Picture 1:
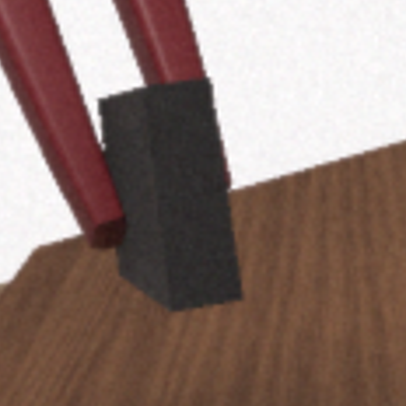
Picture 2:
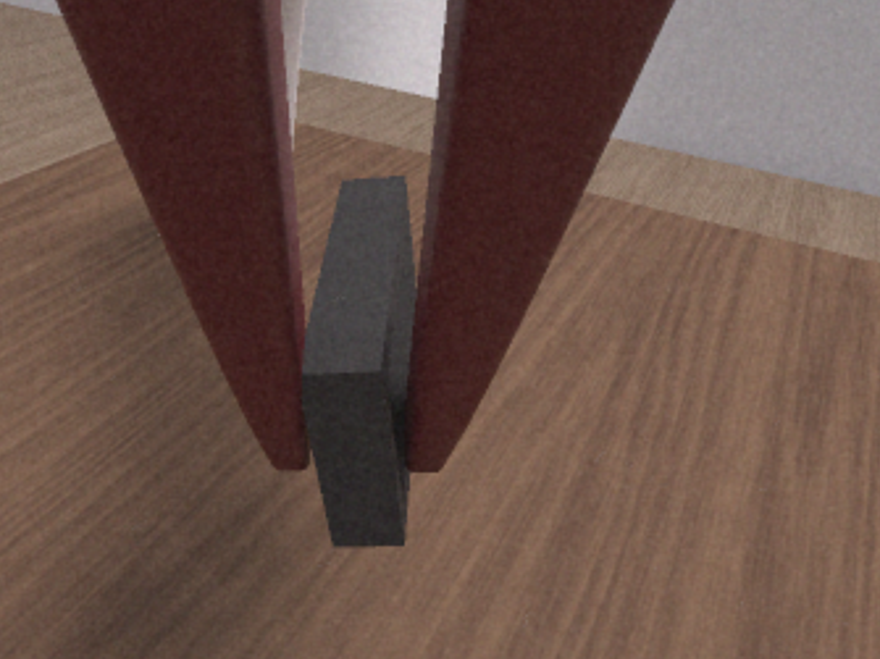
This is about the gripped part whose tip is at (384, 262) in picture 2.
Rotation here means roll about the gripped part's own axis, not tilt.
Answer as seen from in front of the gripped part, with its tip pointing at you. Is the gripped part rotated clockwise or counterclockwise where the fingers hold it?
clockwise

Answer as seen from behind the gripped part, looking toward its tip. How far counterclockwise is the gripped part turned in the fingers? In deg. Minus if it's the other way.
8

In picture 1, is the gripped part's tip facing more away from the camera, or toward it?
toward

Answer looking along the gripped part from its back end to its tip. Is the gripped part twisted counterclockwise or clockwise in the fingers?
counterclockwise
